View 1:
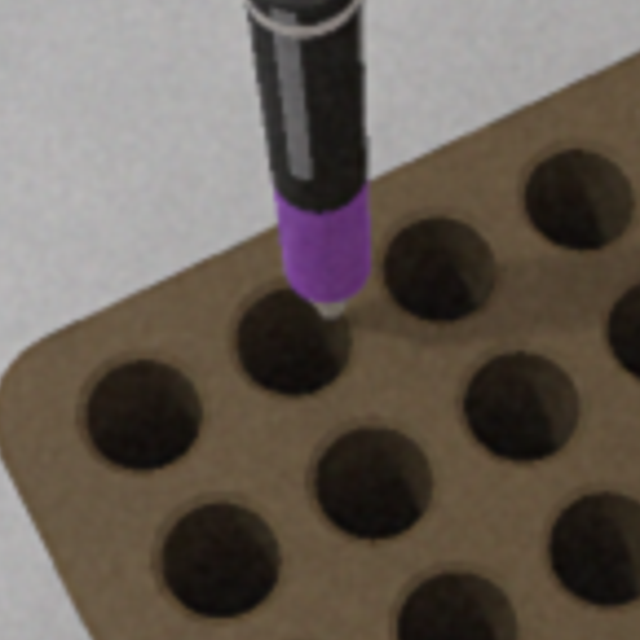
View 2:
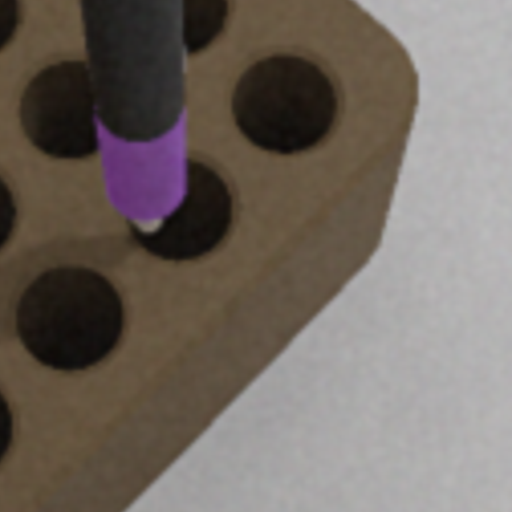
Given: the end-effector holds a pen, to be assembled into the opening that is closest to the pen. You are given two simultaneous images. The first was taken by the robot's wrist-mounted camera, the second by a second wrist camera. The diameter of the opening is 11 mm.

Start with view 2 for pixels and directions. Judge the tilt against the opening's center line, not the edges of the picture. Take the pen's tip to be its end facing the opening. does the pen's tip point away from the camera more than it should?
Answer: no
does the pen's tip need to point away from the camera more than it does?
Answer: yes
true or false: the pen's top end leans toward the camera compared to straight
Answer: false
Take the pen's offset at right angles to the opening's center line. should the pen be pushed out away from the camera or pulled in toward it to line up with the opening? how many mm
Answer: pushed out away from the camera, 2.3 mm
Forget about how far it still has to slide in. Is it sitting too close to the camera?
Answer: Yes
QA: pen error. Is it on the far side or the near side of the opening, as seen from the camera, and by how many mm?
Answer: Near side, 2.3 mm
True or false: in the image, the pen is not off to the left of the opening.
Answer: False
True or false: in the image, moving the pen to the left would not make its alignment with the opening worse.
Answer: False
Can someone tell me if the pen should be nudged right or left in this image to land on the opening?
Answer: It should be nudged right.
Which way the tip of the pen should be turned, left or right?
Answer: It should be turned to the right.
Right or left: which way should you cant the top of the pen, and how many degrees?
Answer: Left, 2.1 degrees
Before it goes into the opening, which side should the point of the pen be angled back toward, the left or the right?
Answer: It should be angled back toward the right.
